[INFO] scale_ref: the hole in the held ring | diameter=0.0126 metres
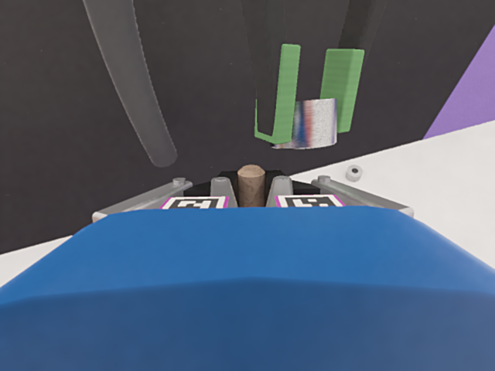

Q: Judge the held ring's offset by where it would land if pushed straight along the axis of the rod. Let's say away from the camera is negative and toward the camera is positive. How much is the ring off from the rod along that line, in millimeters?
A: -9.9 mm
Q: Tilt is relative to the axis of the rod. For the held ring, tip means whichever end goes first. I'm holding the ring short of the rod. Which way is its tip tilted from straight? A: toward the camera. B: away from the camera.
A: A
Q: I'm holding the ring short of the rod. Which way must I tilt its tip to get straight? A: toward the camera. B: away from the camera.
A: B
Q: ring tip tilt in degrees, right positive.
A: 4.2
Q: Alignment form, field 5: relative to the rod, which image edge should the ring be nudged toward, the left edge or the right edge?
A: Left edge
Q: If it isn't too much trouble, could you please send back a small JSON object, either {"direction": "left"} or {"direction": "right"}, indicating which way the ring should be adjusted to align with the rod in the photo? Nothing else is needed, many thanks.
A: {"direction": "left"}
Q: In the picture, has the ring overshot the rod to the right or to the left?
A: It has overshot to the right.
